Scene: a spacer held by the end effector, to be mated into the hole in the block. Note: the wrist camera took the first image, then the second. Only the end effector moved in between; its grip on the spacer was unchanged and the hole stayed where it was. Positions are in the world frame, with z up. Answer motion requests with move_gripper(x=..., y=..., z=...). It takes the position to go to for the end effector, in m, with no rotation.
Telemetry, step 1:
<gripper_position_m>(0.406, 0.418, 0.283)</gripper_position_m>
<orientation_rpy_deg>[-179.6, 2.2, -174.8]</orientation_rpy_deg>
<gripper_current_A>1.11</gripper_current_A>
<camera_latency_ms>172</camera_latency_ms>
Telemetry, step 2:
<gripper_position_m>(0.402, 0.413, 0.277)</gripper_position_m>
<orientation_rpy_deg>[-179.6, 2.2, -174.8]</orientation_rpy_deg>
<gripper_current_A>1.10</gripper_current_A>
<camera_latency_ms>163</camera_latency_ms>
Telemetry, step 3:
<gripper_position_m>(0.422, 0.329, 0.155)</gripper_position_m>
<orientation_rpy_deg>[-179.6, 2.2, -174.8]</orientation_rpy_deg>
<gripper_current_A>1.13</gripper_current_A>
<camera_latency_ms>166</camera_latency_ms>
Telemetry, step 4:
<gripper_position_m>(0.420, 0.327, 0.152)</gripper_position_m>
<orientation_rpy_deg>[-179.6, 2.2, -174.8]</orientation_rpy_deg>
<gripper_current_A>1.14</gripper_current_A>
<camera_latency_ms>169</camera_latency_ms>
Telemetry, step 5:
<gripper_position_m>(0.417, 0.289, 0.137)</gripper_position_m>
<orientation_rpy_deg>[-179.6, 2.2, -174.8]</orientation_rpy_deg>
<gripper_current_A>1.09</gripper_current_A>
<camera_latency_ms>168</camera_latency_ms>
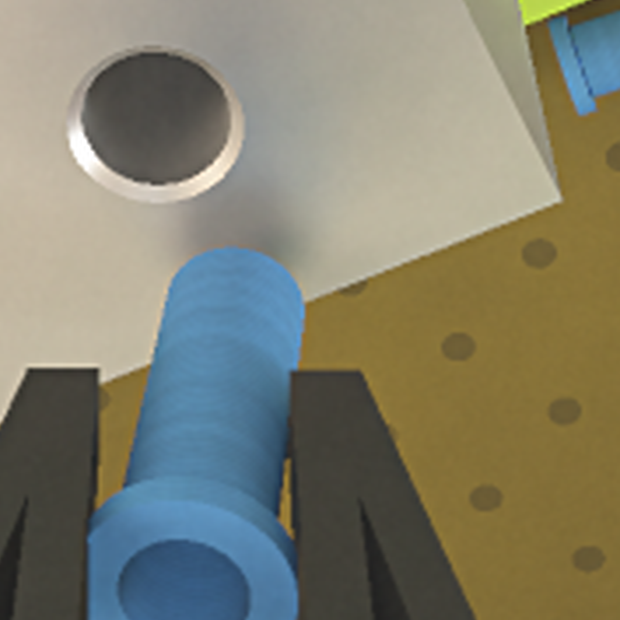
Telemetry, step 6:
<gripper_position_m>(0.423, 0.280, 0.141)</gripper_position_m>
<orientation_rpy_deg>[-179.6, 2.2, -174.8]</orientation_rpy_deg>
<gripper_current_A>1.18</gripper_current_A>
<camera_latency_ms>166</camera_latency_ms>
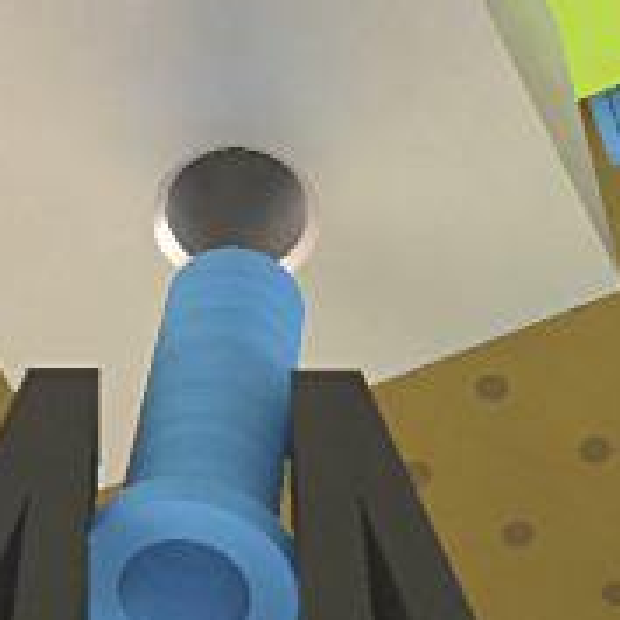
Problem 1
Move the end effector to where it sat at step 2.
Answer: move_gripper(x=0.402, y=0.413, z=0.277)

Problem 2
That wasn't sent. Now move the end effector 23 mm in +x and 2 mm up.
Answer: move_gripper(x=0.446, y=0.280, z=0.143)

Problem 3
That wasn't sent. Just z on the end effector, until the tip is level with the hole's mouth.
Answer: move_gripper(x=0.423, y=0.280, z=0.133)

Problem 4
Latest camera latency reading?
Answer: 166 ms
